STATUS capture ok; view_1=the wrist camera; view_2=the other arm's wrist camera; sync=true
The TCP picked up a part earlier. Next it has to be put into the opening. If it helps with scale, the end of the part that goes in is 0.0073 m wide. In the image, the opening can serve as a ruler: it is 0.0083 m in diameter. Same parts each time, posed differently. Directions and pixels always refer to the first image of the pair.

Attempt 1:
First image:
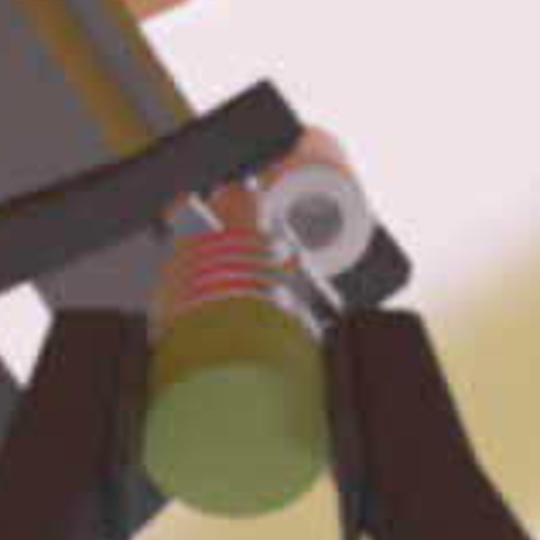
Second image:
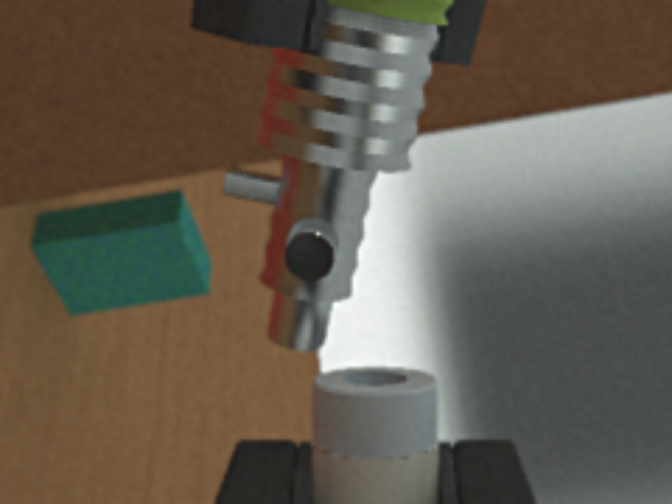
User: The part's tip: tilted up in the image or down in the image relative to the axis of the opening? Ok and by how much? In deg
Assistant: Up, 14.5 degrees
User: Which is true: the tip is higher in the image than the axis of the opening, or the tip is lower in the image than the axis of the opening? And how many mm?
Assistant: Higher, 3.7 mm
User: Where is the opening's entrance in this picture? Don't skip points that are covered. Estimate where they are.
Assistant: (314, 221)

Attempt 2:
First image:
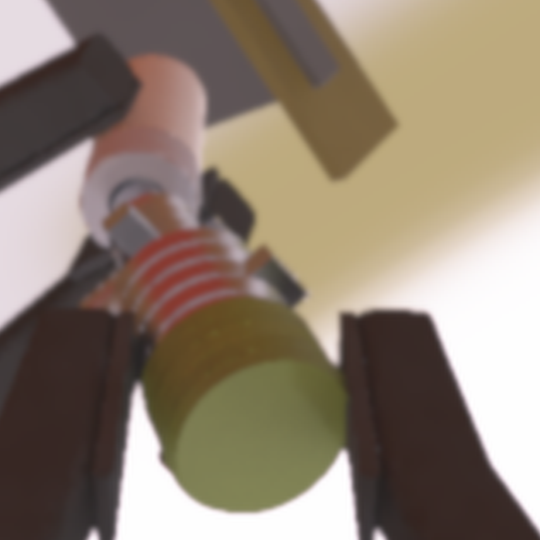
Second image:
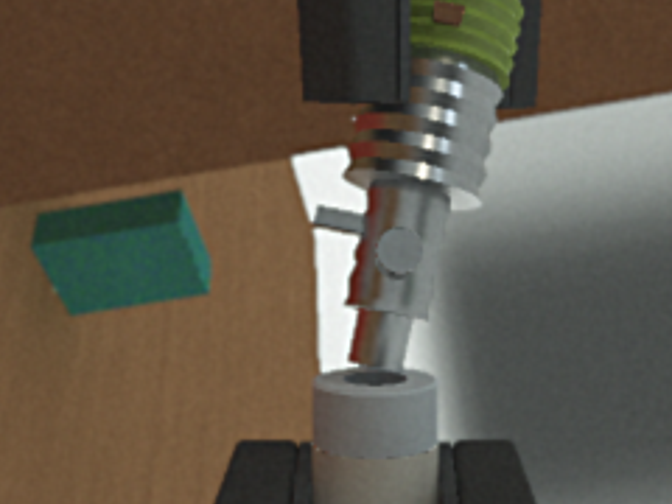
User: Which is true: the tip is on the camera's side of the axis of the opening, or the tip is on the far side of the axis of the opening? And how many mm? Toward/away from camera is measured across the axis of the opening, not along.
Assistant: Camera's side, 0.2 mm
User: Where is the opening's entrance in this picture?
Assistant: (138, 204)

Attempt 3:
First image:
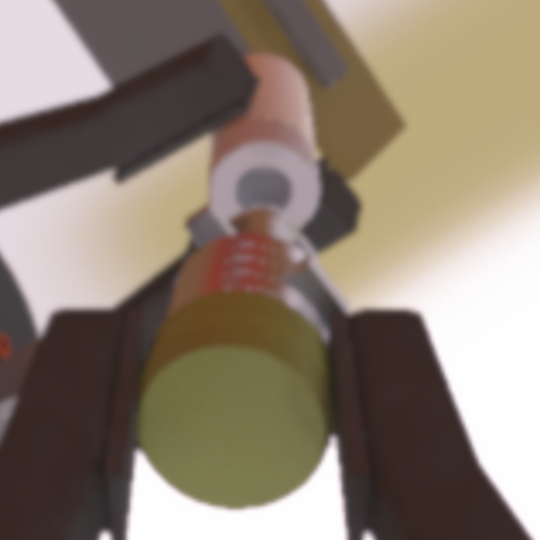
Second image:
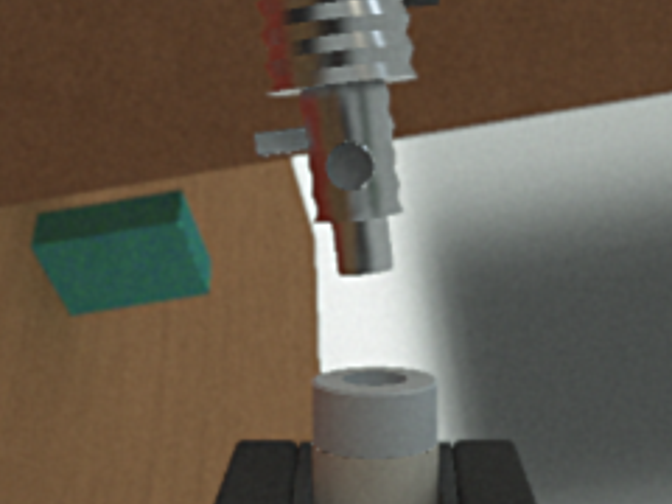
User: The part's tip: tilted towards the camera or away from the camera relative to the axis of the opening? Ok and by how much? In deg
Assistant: Away, 5.6 degrees
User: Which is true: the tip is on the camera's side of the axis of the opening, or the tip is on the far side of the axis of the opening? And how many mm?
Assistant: Camera's side, 1.3 mm
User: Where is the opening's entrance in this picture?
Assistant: (263, 191)

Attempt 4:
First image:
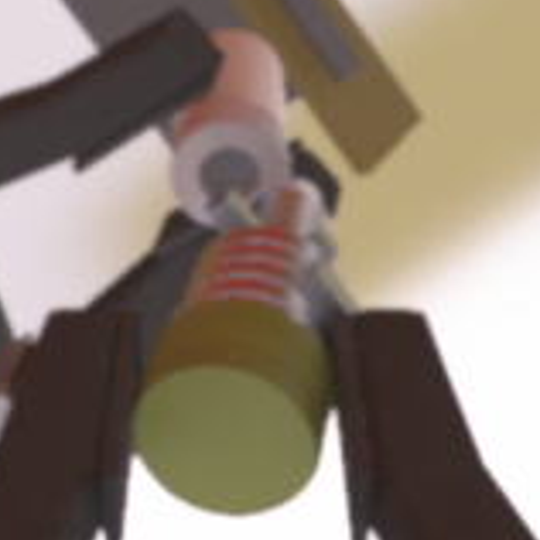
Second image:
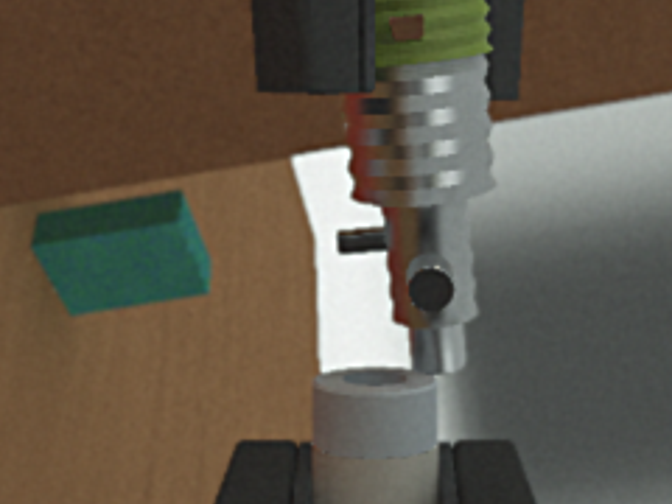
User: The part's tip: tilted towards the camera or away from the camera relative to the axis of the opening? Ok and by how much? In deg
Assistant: Towards, 0.8 degrees
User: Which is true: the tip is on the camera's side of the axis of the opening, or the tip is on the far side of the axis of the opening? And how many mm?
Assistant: Far side, 3.9 mm
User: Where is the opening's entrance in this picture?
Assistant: (229, 175)

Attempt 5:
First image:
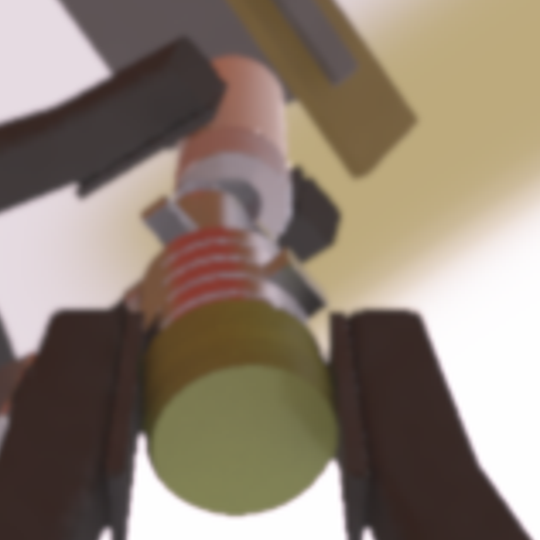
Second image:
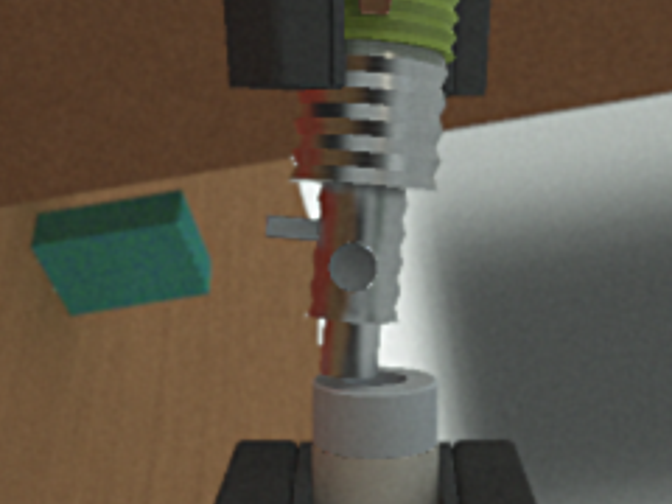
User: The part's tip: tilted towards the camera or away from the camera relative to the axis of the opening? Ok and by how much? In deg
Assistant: Towards, 0.4 degrees
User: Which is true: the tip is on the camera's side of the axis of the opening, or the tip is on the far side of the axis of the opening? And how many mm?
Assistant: Camera's side, 0.7 mm
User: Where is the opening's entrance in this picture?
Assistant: (231, 205)
